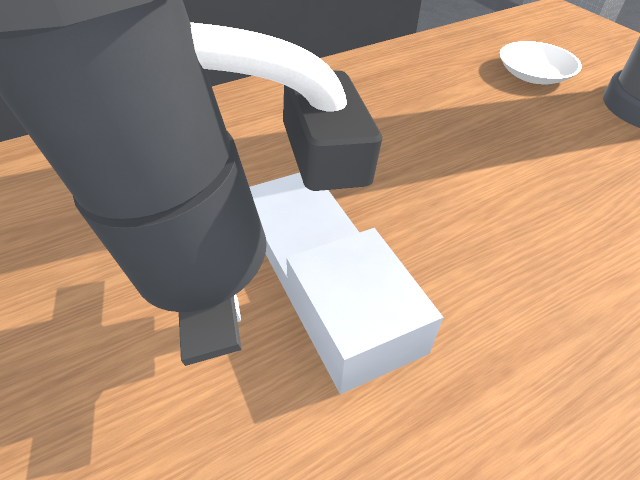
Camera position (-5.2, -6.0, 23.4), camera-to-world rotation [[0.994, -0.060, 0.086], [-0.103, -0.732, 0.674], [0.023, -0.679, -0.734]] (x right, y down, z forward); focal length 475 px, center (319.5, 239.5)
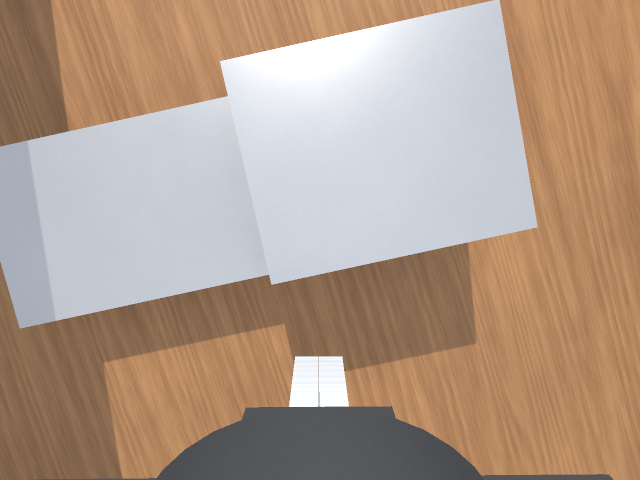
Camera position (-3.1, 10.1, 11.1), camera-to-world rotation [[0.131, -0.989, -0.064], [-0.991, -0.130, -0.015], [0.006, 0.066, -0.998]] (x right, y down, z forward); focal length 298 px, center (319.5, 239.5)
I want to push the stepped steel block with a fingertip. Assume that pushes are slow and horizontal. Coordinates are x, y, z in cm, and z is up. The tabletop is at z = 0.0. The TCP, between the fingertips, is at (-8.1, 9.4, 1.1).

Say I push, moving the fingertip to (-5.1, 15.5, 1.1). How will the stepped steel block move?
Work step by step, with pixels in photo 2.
The push goes from (318, 368) to (148, 257).
In photo 2, it goes mostly left.
The center of mass is at (278, 182).
The push's line passes below the center of mass.
Pushing left, below the center of mass, turns it clockwise.
Answer: It slides, and turns clockwise by about 15° (seen from above).

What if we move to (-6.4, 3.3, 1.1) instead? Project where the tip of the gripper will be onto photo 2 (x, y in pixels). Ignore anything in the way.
(500, 342)

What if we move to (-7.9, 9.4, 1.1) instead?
(319, 361)

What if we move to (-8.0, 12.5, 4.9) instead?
(178, 431)

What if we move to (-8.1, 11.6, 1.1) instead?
(255, 360)
